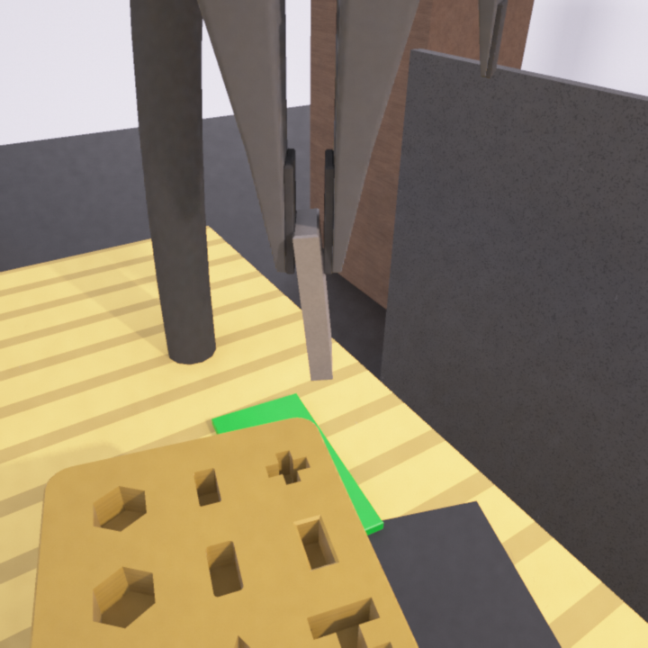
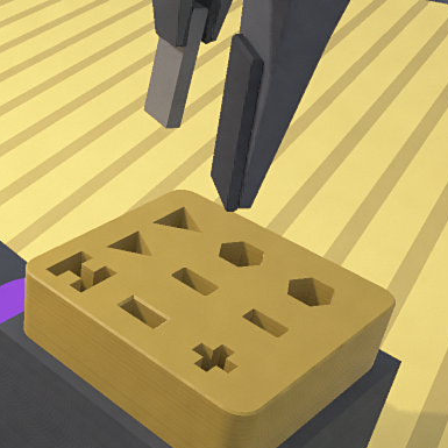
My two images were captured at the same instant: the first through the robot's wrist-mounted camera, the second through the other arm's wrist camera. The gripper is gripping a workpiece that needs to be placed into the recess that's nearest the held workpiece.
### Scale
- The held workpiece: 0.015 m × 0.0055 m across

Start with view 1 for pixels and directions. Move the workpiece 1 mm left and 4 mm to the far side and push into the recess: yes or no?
No. Swing the workpiece's upper end 6° right, pivoting on its tip. Roll it 19° counterclockwise, as seen from its upper end. Then make that move, and push it straight in.

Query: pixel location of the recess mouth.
(315, 541)

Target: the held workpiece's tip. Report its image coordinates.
(321, 362)

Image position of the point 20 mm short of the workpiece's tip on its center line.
(314, 296)

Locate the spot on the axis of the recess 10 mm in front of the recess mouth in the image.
(315, 523)

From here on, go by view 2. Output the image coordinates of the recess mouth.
(143, 311)

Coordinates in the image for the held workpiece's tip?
(161, 119)

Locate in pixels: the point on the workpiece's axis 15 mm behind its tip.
(170, 76)

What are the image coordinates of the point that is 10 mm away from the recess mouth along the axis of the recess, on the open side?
(146, 291)

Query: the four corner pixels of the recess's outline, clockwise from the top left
(119, 304), (134, 296), (168, 318), (153, 327)

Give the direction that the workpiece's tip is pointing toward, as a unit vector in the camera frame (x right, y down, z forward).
[-0.12, 0.82, 0.56]

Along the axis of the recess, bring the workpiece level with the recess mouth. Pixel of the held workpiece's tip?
(136, 306)

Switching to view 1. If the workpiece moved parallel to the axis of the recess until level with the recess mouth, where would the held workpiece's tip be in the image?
(318, 551)
